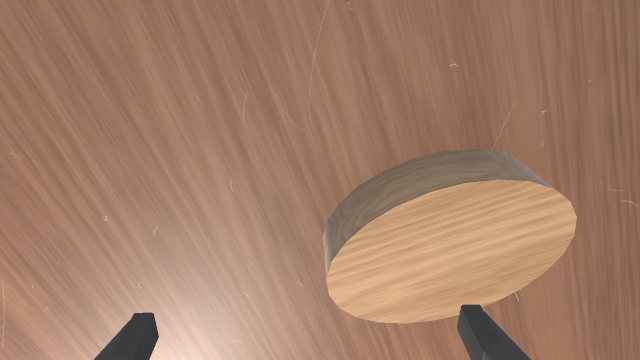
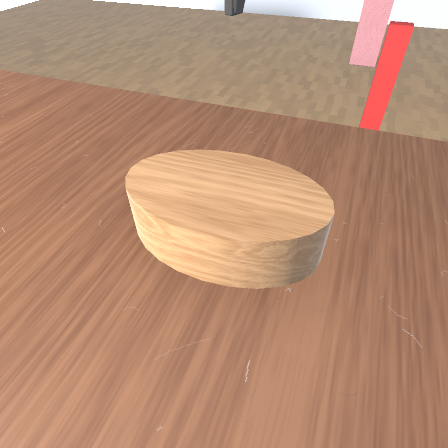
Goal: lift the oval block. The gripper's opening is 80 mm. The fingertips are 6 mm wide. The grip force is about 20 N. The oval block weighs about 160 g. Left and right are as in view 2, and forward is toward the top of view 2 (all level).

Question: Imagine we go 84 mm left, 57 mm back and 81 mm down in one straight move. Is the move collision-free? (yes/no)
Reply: yes
